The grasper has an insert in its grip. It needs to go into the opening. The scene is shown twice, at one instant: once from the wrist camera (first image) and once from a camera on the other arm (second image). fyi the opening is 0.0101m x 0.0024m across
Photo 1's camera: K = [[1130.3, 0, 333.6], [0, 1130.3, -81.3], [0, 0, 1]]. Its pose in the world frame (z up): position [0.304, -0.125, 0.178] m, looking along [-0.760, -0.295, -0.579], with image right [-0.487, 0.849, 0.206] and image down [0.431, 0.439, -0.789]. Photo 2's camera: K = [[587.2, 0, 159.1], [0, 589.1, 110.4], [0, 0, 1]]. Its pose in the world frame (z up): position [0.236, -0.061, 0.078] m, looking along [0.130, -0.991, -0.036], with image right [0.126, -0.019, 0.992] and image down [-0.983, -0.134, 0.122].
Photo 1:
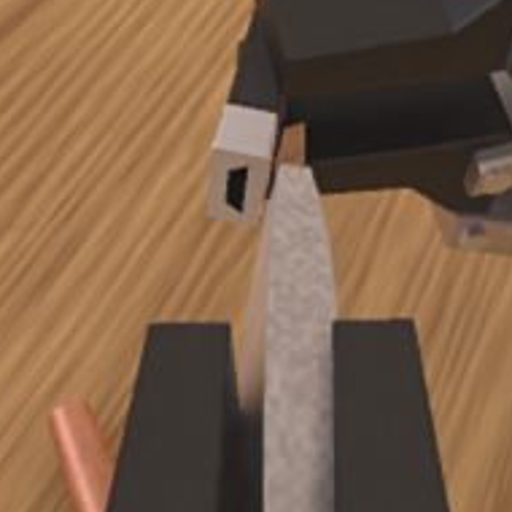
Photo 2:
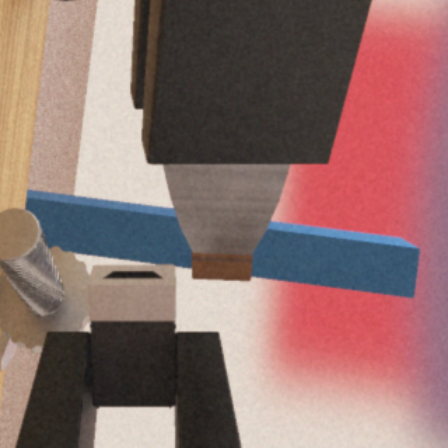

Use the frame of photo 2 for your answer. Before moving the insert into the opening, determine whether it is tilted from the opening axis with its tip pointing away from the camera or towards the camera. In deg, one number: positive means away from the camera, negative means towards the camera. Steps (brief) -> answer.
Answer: If it were straight, the insert would be seen about 60° from end-on
It's seen about 50° from end-on
Its back end leans 60 - 50 = 10° towards the camera, so its tip points away from the camera
So: 10
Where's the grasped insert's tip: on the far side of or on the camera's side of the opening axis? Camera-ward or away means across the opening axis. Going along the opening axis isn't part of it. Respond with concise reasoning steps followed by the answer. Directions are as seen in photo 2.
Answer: Photo 2: tip at (220, 276), opening at (133, 274)
Photo 1: tip at (288, 146), opening at (236, 188)
Let g be the gap along the axis, d the offset away from photo 2's camera, and s the offset to the right in photo 2
s ≈ 14.0 mm
In photo 2 it looks -0.6 mm out along the axis: 0.87 g + 0.5 d - 0.04 s = -0.6
In photo 1 it looks 4.3 mm across the axis (right is positive): -1.0 d - 0.05 s = 4.3
Solving: g = 2.8 mm, d = -5.0 mm
So: Camera's side
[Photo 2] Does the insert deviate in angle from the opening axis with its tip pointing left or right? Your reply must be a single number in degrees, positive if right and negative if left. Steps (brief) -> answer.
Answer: Tip at (220, 276)
10 mm back along its center line: (222, 222)
If it were straight, that would be at (222, 216)
The difference has a component of 0.7 px left
At about 6.71 px/mm, that's 0.7 / 6.71 = 0.1 mm
Its back end leans asin(0.1 / 10) = 1° that way, so its tip points right
So: 1
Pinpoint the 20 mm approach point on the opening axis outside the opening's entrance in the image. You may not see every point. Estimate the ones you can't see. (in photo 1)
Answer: (194, 345)
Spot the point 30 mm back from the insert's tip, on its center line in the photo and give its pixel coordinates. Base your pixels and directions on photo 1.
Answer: (283, 426)
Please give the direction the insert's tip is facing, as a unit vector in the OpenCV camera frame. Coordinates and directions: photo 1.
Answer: [-0.02, -0.68, 0.73]
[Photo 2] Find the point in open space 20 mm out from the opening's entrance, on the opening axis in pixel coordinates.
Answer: (131, 159)
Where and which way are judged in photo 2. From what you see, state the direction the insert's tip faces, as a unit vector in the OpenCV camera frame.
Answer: [0.02, 0.91, 0.41]
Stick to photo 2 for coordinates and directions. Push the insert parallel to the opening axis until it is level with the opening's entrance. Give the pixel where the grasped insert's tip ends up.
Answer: (220, 292)
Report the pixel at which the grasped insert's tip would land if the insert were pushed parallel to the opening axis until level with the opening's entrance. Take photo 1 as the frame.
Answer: (293, 125)
